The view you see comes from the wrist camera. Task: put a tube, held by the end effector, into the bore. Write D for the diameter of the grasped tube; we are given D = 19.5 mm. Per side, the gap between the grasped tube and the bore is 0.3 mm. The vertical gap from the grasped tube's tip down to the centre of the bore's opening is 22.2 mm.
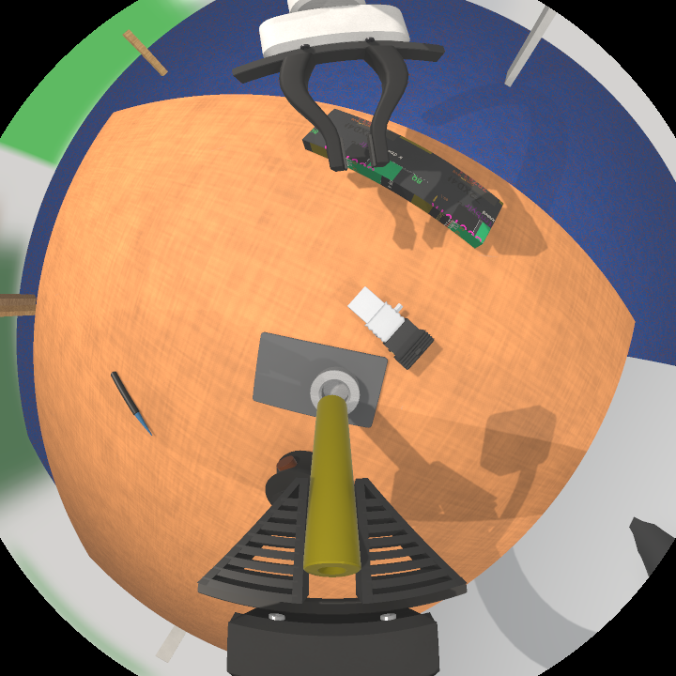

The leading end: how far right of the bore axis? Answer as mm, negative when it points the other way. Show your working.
Leading end at (332,407), bore at (334,394)
Gap along the axis ≈ 22.2 mm
Pushed straight in, it lands at (335,397)
Its miss has a component of 1.3 px right
Scale that way ≈ 1.36 px/mm
Offset = 1.3 / 1.36 = 1.0 mm
So: +1.0
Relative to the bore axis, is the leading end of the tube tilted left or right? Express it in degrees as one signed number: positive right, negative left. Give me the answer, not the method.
-9
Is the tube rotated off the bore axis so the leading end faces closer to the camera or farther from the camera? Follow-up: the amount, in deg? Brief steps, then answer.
If it were straight, the tube would be seen about 22° from end-on
It's seen about 34° from end-on
Its back end leans 34 - 22 = 12° farther from the camera, so its leading end points closer to the camera
So: closer, 12°
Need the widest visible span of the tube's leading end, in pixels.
30 px
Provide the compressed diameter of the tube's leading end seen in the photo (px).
24 px
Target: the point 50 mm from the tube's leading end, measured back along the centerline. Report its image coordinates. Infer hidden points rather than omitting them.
(331,464)
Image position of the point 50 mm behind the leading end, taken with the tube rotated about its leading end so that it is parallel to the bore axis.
(320,445)
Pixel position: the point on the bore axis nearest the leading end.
(331,404)
